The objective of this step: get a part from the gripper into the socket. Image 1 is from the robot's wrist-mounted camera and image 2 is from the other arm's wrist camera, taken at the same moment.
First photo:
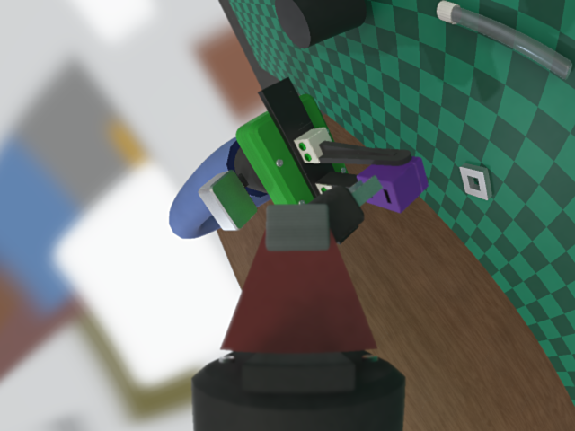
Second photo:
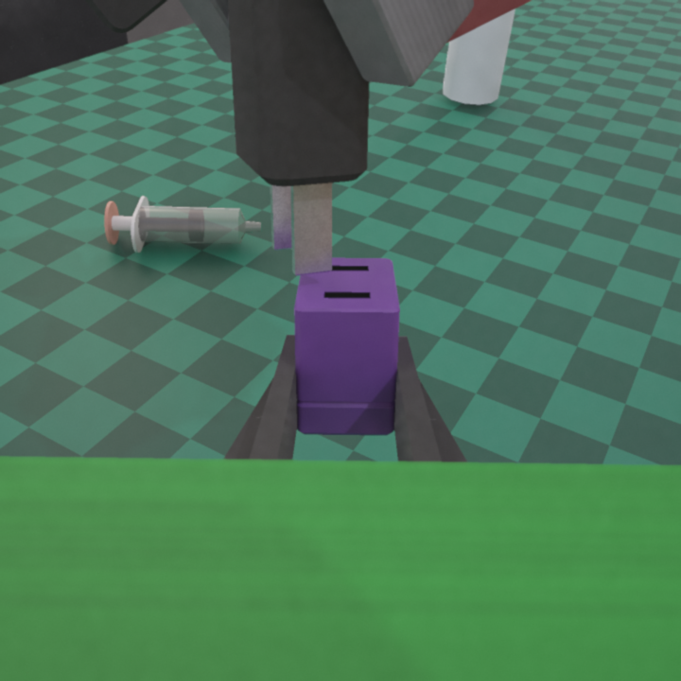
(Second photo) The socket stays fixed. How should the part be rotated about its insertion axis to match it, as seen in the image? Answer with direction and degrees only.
clockwise 21 degrees
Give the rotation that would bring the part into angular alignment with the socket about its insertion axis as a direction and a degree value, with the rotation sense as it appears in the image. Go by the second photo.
clockwise 21 deg
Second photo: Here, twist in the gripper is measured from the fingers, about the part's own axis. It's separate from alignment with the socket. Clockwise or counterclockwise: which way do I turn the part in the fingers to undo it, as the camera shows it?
counterclockwise
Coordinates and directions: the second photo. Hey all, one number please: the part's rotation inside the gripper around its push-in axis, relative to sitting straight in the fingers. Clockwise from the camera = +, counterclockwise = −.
24°
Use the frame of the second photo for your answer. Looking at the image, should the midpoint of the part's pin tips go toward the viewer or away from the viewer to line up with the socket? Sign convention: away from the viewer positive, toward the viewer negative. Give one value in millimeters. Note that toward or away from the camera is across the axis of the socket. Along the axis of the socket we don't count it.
-2.4
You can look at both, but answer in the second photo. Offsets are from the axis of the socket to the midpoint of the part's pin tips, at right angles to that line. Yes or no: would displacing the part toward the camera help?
Yes
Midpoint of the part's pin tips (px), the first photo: (371, 183)
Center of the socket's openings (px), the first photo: (377, 193)
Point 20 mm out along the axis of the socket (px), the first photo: (347, 218)
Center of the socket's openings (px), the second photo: (347, 281)
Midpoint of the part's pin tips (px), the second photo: (300, 260)
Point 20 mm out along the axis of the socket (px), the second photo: (348, 163)
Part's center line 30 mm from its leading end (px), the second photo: (297, 75)
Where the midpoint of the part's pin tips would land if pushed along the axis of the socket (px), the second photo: (301, 276)
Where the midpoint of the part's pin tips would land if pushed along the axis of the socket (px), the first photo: (375, 179)
